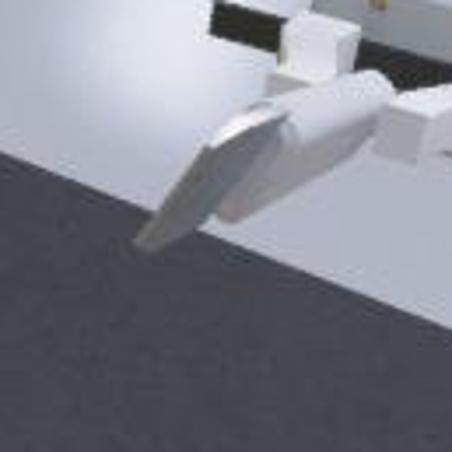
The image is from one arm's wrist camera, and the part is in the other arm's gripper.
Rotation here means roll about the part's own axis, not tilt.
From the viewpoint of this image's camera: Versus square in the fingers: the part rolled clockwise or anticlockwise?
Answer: Clockwise
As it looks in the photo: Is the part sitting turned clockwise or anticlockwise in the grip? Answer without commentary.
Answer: Clockwise
